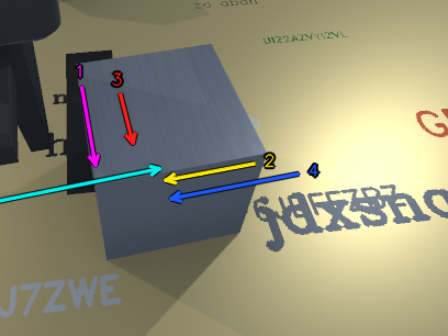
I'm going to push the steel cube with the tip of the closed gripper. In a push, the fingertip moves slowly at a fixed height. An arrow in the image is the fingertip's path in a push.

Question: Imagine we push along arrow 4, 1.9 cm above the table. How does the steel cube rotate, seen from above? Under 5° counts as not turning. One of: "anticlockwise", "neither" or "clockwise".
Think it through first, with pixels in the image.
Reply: The push goes from [298, 173] to [171, 198].
In the image, it goes mostly left.
The center of mass is at [159, 150]. Projected to the push's height, it's at [159, 162].
The push's line passes below the center of mass.
Pushing left, below the center of mass, turns it clockwise.
Answer: clockwise
